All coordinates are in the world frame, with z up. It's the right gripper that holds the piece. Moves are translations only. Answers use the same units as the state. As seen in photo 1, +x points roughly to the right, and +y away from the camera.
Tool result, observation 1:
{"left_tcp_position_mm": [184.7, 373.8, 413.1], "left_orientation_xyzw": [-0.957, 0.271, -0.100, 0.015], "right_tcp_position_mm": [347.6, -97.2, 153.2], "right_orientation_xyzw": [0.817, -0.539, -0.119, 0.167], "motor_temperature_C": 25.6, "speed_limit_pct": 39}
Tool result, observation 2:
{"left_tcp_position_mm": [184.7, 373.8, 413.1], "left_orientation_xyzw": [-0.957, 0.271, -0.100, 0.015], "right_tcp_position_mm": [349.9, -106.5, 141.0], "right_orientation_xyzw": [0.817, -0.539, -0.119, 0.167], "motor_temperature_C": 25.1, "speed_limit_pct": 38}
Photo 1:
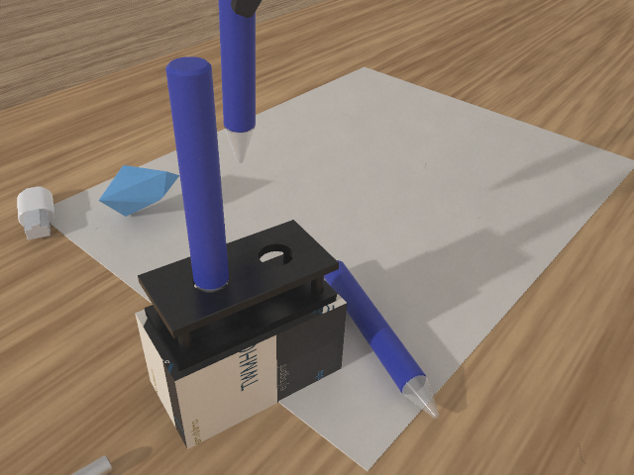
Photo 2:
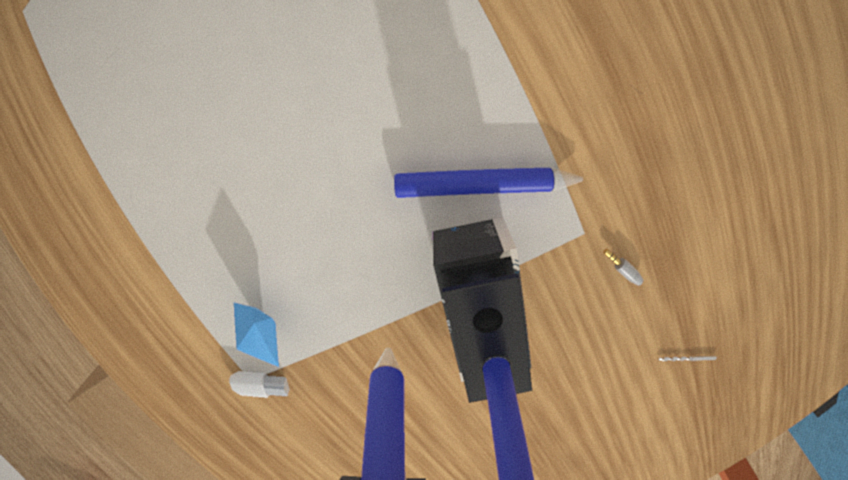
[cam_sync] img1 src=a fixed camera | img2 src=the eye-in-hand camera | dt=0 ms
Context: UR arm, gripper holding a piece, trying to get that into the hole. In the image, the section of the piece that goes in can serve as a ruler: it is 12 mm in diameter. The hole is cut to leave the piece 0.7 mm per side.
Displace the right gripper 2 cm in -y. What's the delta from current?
[0.0, -20.0, 0.0]
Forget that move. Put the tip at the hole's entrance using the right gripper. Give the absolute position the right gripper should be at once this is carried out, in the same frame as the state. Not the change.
[367.8, -143.6, 123.1]
